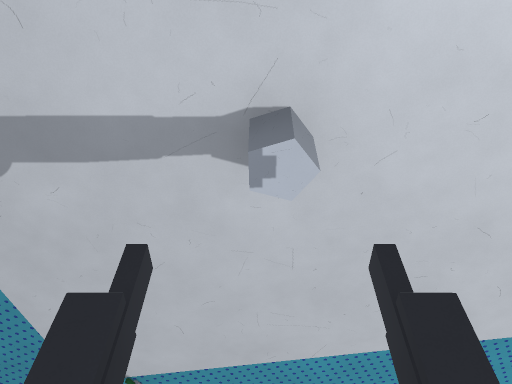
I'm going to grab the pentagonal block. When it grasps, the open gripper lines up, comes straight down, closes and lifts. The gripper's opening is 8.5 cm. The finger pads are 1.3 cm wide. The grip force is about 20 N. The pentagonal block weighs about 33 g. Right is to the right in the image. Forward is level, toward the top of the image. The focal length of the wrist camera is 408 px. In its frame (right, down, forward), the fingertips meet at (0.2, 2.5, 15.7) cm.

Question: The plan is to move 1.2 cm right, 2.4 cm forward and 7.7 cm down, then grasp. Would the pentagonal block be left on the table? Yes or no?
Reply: Yes

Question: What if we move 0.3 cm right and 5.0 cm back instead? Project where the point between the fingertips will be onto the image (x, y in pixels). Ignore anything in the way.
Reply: (266, 332)

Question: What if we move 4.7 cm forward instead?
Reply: (261, 149)

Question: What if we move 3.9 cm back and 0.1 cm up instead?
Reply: (259, 318)

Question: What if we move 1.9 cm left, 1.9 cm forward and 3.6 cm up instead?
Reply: (193, 299)

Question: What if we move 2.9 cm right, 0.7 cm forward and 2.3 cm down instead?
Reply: (329, 204)

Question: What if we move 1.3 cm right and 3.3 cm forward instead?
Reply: (300, 186)

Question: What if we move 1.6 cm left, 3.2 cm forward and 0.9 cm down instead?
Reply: (217, 175)

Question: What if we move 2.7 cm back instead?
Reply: (259, 300)
